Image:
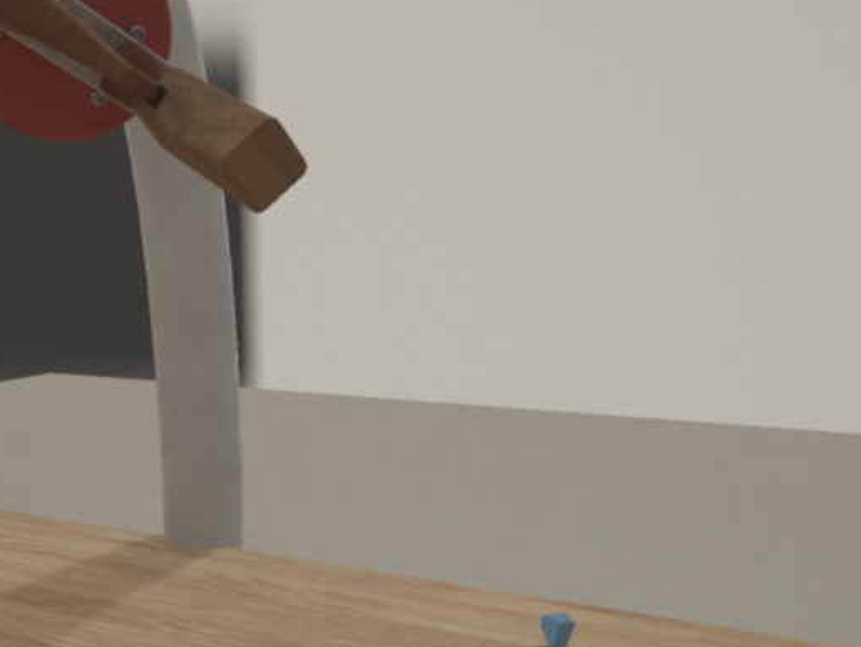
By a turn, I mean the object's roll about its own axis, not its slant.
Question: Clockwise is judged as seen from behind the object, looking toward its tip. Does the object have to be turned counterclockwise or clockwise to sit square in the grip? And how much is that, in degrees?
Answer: 19° clockwise
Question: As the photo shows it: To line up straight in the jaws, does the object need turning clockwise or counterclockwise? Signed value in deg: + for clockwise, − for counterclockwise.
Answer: -19
